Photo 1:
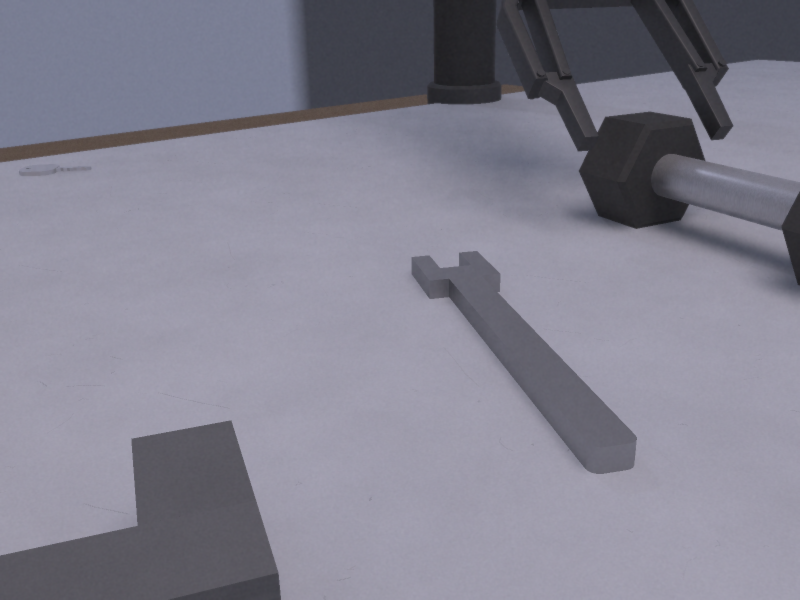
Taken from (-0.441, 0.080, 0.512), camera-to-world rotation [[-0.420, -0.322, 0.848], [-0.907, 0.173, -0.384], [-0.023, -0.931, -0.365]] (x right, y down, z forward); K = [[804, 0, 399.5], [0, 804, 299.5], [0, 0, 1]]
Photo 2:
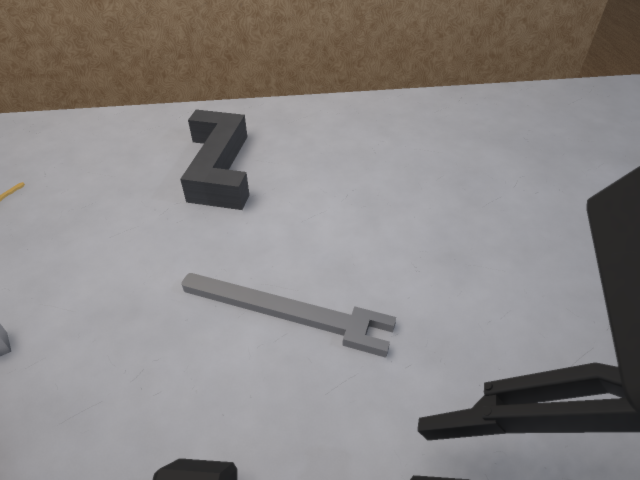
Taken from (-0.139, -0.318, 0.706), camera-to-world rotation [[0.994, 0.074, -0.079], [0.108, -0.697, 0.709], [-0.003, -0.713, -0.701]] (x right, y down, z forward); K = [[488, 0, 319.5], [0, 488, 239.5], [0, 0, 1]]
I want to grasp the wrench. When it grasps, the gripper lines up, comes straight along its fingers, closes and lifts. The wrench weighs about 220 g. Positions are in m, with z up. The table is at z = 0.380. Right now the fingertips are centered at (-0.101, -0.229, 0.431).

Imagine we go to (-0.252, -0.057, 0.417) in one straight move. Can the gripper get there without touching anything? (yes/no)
yes
